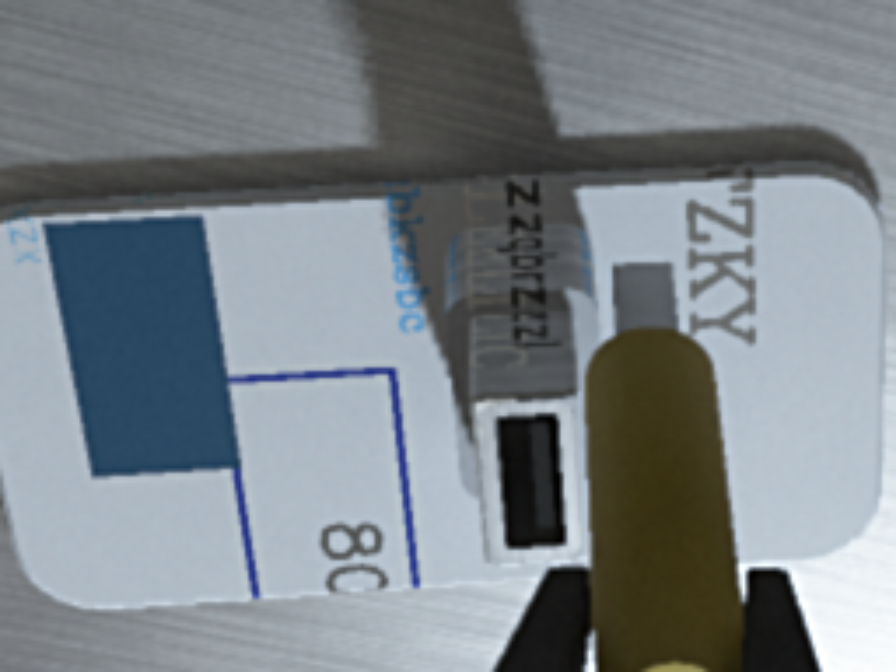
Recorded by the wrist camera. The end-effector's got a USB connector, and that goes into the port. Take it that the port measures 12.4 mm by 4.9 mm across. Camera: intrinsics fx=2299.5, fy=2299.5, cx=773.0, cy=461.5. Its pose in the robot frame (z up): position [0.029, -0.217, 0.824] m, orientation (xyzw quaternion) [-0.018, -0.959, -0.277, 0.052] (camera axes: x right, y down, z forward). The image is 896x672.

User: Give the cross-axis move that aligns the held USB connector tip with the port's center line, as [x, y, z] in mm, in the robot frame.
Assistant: [9.2, 13.8, 0.0]
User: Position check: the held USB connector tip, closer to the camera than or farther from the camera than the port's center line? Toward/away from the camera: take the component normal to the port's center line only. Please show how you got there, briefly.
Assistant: Leading end at (644, 330), port at (531, 482)
Gap along the axis ≈ 1.8 mm
Pushed straight in, it lands at (643, 319)
Its miss has a component of 153.3 px closer to the camera
Scale that way ≈ 11.24 px/mm
Offset = 153.3 / 11.24 = 13.6 mm
Final answer: closer
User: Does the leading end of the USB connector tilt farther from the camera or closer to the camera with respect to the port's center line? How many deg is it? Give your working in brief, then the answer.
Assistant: If it were straight, the USB connector would be seen about 29° from end-on
It's seen about 32° from end-on
Its rear end leans 32 - 29 = 3° farther from the camera, so its leading end points closer to the camera
Final answer: 3° closer
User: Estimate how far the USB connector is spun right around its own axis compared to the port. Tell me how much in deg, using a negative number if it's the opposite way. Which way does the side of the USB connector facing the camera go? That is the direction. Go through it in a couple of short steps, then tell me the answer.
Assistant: Across its leading end, its midline runs from (614, 332) to (674, 329)
Matched to the port, that would run from (614, 332) to (674, 329)
So it's rolled about 0°
Final answer: 0
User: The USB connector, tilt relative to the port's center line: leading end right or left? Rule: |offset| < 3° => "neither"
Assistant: neither
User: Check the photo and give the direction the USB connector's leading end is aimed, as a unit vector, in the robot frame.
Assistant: [-0.02, -0.05, -1.00]
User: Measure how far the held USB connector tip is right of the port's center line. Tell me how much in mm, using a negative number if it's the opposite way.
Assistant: +9.5
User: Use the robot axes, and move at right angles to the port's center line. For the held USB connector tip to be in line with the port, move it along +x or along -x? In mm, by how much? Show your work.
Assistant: Move right ≈ -9.5 mm, along [-1.00, -0.02, 0.00]
Move farther from the camera ≈ 13.6 mm, along [-0.02, 1.00, 0.00]
x: -9.5 × -1.0 + 13.6 × -0.02 = 9.2 mm
Final answer: 9.2 mm +x
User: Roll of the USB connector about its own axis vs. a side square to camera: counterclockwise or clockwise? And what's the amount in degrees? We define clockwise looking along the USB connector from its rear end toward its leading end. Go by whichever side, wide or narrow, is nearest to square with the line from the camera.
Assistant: 2° clockwise
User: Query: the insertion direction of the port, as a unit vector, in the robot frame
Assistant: [0.00, 0.00, -1.00]
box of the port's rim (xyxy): [494, 412, 567, 550]
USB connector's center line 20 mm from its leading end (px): (656, 486)
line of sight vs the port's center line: 32°
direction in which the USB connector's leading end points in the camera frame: [-0.08, -0.57, 0.82]
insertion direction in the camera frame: [-0.11, -0.53, 0.84]
